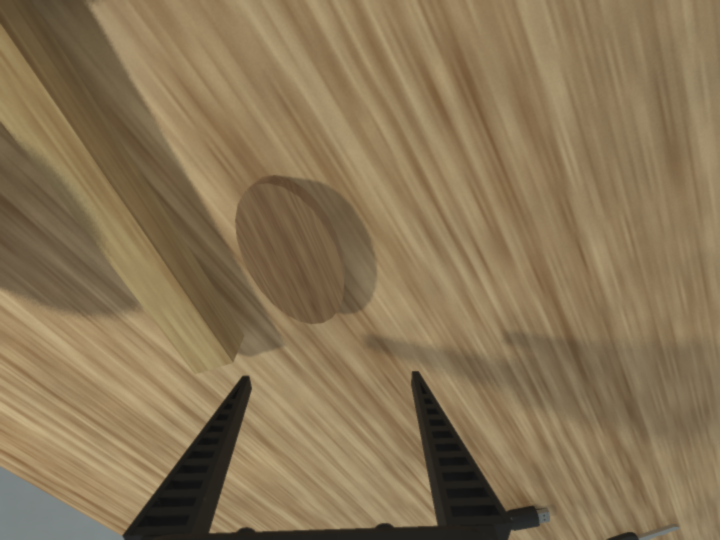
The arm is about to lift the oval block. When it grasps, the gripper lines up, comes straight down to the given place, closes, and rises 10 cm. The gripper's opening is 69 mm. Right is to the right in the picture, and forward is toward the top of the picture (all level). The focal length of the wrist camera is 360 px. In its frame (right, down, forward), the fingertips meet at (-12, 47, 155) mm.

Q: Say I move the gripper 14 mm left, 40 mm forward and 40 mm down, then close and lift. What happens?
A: It's held firmly, and lifts cleanly.

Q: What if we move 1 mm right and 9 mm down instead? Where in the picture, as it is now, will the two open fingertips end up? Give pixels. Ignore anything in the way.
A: (257, 367) and (410, 363)

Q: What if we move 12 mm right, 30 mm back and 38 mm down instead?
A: (296, 370) and (419, 367)
